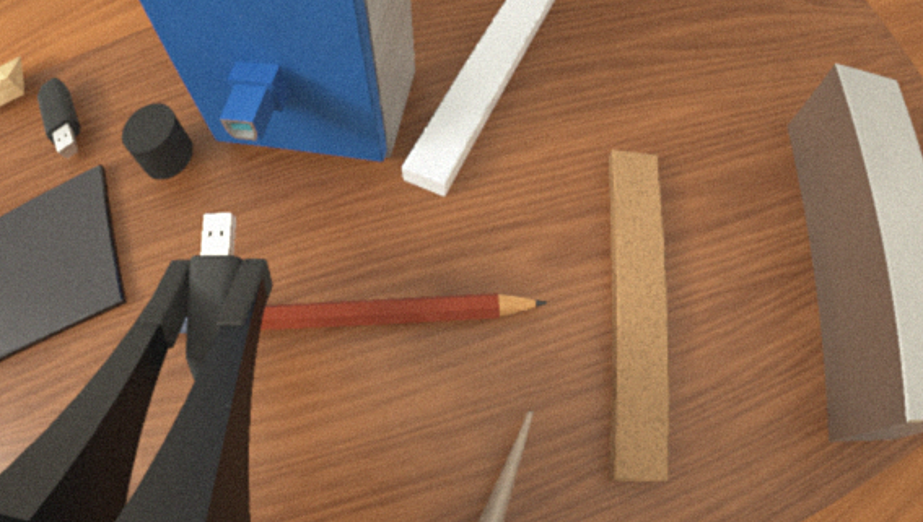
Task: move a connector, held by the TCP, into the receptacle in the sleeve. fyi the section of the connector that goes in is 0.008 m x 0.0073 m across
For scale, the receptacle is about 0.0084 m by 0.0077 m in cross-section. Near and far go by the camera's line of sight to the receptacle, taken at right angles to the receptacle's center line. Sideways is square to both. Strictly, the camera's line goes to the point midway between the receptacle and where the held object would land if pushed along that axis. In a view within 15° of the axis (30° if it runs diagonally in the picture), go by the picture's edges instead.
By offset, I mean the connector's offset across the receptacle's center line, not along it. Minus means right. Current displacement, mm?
-4.1 mm
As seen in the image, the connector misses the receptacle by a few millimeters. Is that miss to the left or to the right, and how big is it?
To the right, 4.1 mm
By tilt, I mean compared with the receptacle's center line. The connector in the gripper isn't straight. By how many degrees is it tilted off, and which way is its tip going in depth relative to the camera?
6°, tip toward the camera
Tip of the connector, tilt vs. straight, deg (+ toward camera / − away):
6°
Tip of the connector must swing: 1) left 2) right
2
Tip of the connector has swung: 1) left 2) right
1
